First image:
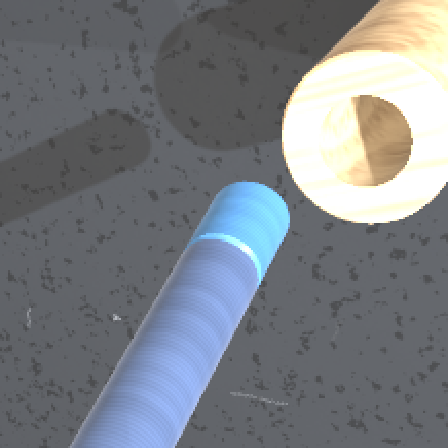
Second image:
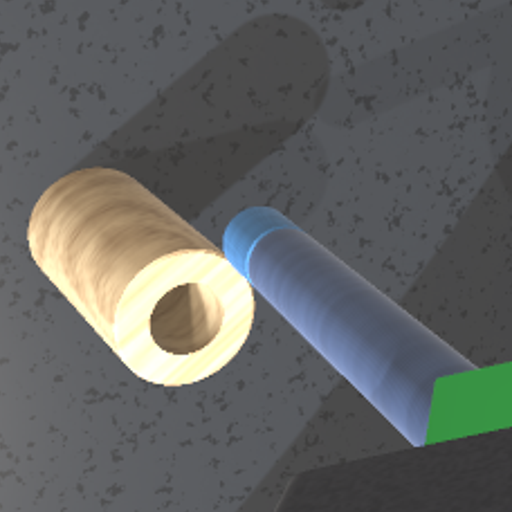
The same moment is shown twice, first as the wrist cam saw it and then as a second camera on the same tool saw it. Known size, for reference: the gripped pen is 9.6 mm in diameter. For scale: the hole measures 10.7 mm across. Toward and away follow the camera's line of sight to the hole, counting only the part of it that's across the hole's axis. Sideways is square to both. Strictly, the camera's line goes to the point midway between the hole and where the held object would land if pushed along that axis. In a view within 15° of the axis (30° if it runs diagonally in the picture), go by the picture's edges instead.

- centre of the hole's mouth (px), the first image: [364, 142]
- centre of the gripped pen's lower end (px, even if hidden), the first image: [252, 211]
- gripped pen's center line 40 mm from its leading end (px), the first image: [129, 433]
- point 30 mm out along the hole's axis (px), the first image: [253, 270]
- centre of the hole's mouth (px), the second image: [187, 319]
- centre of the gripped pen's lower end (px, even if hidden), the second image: [256, 239]
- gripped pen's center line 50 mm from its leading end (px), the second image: [399, 365]
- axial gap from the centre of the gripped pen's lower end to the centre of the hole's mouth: 3.4 mm
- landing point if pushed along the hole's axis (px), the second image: [245, 230]
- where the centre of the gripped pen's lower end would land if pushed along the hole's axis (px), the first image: [264, 198]
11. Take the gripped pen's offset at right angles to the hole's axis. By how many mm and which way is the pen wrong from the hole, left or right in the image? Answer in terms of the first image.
4.4 mm left
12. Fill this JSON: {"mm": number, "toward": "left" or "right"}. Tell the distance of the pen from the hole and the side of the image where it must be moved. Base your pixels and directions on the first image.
{"mm": 4.4, "toward": "right"}
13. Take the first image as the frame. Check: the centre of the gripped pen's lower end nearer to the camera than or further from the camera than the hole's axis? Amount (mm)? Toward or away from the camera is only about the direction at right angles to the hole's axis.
further, 13.7 mm
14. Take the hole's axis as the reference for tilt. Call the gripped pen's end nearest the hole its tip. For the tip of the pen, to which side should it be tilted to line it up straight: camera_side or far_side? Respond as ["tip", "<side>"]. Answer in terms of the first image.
["tip", "far_side"]
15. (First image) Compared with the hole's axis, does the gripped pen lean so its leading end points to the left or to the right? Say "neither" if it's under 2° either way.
left
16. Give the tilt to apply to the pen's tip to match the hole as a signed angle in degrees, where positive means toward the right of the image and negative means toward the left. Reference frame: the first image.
+9°
